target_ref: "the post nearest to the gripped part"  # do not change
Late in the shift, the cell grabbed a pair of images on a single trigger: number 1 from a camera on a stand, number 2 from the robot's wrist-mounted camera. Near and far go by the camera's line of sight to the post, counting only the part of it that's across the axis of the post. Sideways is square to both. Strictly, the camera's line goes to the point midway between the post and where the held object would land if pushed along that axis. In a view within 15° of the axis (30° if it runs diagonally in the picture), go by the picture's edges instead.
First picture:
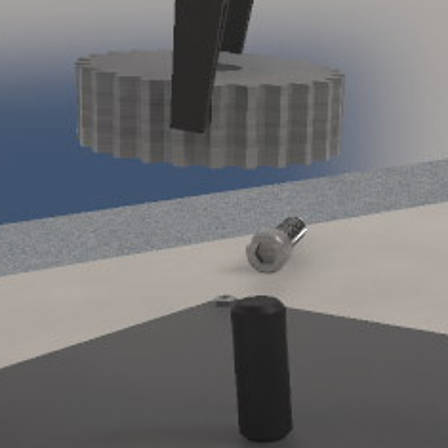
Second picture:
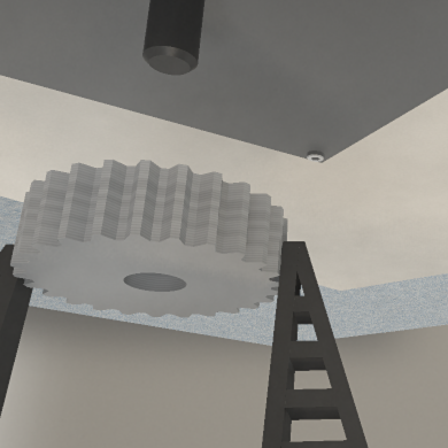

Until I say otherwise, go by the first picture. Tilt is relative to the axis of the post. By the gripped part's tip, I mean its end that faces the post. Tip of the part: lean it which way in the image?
Right
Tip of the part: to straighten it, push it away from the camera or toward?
Toward
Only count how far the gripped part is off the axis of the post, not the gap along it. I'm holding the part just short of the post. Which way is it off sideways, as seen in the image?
Left.
